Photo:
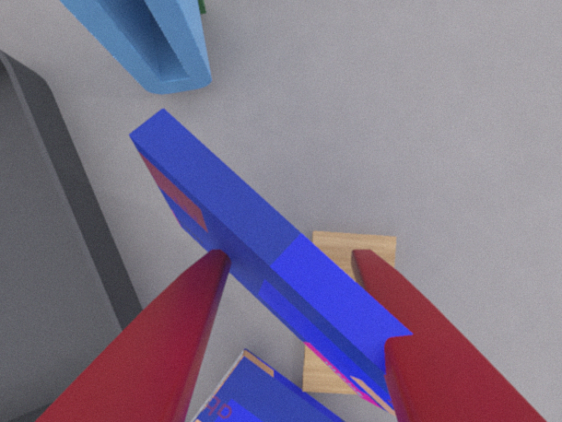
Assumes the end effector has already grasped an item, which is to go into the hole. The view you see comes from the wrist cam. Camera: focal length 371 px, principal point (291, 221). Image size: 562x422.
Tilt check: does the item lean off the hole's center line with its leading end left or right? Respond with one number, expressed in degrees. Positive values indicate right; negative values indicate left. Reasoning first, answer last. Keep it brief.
Leading end at (173, 182)
50 mm back along its center line: (275, 278)
If it were straight, that would be at (198, 320)
The difference has a component of 79.4 px right
At about 2.88 px/mm, that's 79.4 / 2.88 = 27.6 mm
Its rear end leans asin(27.6 / 50) = 34° that way, so its leading end points left
Answer: -34

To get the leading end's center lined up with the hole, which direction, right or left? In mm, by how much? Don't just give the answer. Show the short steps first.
Leading end at (173, 182), hole at (142, 33)
Gap along the axis ≈ 52.7 mm
Pushed straight in, it lands at (147, 38)
Its miss has a component of 3.3 px right
Scale that way ≈ 2.98 px/mm
Offset = 3.3 / 2.98 = 1.1 mm
Answer: 1.1 mm left

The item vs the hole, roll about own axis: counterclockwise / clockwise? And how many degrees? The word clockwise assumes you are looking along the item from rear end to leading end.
13° clockwise

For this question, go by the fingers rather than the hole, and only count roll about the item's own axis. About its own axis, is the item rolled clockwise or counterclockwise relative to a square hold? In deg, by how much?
11° clockwise

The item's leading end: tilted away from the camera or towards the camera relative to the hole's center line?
away

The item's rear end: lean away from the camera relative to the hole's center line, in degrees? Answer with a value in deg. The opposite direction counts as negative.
-19

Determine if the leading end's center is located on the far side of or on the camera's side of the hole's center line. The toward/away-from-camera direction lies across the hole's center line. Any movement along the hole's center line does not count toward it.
far side

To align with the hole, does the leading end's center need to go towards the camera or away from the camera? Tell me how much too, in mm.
3.4 mm towards

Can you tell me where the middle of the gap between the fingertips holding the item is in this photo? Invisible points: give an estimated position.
(291, 257)

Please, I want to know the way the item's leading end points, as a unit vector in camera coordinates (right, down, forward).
[-0.74, -0.67, 0.10]

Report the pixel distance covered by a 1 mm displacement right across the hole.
3.0

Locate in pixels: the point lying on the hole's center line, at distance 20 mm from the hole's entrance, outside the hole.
(153, 89)
